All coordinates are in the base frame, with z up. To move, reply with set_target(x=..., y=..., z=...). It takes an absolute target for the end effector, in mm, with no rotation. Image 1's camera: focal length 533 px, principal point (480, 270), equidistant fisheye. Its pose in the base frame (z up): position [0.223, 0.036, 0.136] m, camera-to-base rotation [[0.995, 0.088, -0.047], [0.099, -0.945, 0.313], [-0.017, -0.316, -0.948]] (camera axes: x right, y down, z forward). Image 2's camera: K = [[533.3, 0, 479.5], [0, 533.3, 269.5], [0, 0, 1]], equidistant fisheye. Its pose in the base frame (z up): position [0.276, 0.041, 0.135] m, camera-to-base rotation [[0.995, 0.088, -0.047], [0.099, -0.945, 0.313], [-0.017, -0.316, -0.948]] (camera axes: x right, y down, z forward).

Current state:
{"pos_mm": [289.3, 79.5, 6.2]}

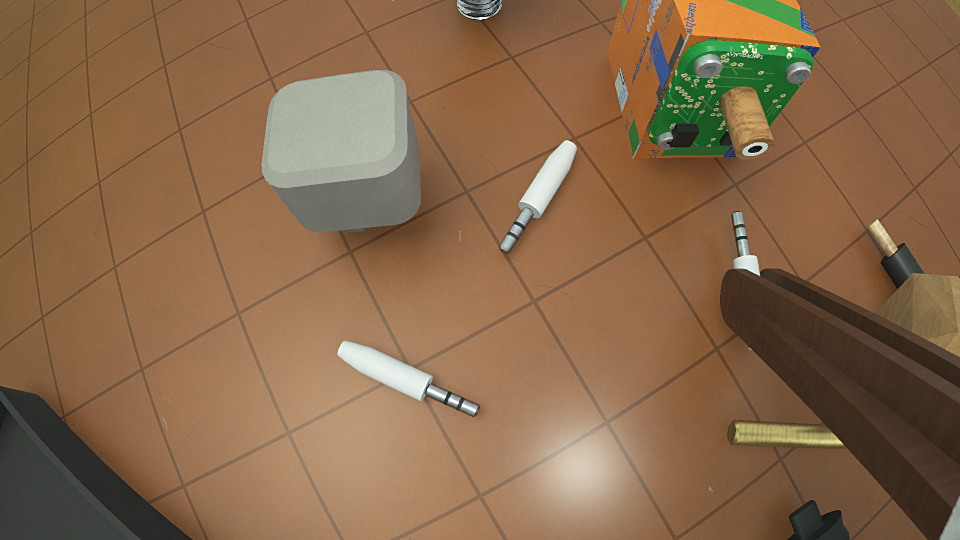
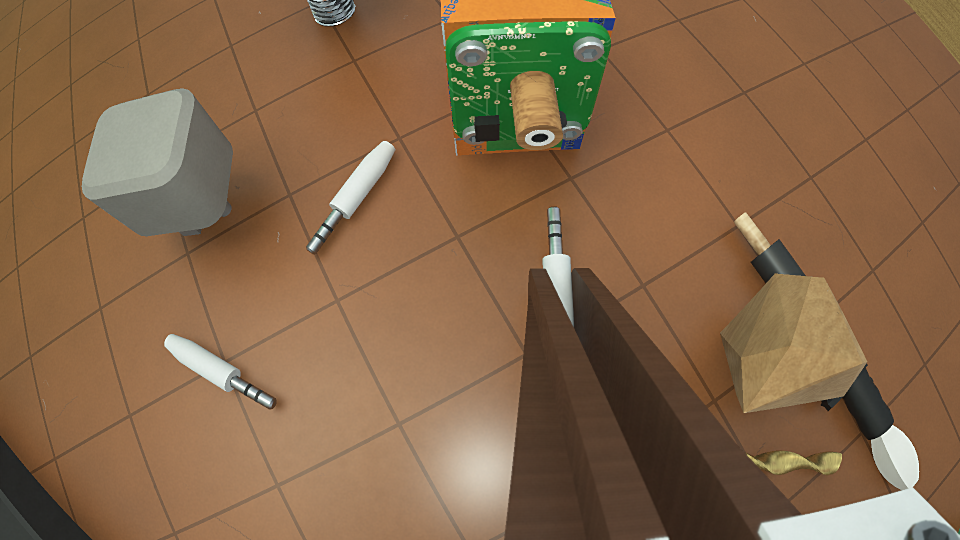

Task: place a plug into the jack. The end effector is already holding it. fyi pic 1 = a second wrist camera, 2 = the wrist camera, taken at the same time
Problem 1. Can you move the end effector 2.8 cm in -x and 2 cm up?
set_target(x=261.3, y=79.5, z=26.2)
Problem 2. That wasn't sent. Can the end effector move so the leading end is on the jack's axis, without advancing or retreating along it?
set_target(x=284.1, y=78.6, z=32.5)
